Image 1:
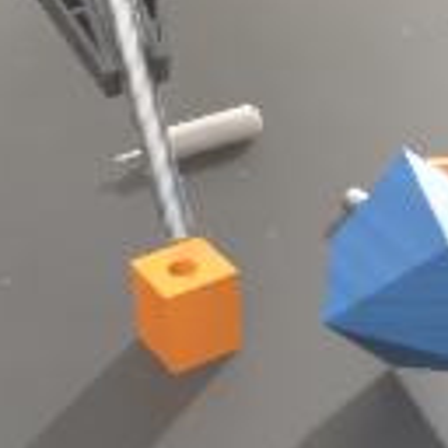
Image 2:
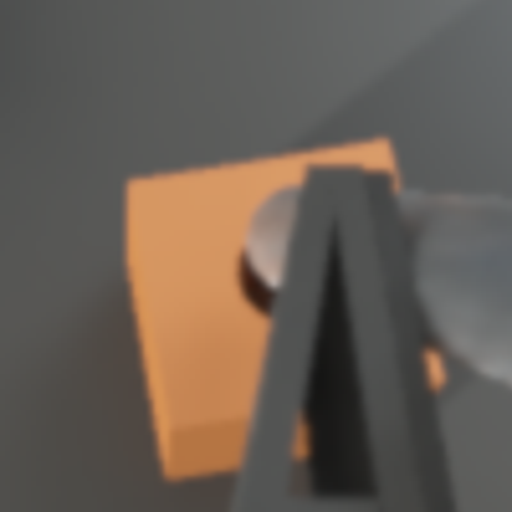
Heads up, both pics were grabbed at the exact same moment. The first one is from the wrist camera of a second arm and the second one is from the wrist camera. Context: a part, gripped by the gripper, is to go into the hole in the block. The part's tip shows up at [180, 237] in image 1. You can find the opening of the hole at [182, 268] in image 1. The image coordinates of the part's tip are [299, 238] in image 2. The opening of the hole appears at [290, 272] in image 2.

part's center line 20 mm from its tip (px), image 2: [359, 253]
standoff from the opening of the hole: 8.9 mm
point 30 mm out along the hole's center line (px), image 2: [327, 134]
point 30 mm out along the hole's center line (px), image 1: [174, 160]
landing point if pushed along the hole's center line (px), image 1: [182, 268]
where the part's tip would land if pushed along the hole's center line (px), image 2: [289, 272]
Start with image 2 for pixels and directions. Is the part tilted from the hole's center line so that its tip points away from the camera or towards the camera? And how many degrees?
17.3° away
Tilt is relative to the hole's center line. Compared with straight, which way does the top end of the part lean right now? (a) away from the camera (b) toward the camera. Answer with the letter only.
b
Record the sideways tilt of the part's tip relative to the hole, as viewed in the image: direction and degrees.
Left, 10.4°
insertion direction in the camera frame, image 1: [-0.07, 0.79, 0.61]
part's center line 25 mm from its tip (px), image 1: [153, 138]
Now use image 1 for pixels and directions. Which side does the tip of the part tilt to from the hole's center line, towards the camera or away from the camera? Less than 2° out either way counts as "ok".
towards
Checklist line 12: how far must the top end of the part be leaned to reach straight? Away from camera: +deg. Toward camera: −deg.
-17.2°
